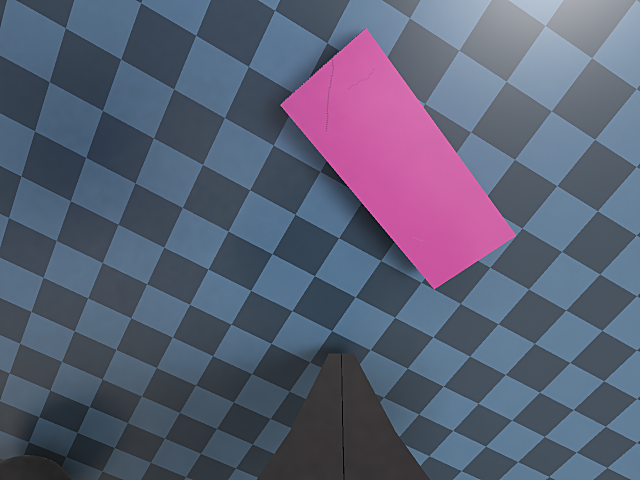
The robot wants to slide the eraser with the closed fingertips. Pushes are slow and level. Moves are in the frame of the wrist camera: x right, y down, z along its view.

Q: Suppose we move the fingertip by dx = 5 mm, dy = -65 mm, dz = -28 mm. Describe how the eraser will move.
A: It slides, and turns clockwise by about 30° (seen from above).

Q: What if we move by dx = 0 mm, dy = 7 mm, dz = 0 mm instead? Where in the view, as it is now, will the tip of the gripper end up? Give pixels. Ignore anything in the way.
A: [341, 397]
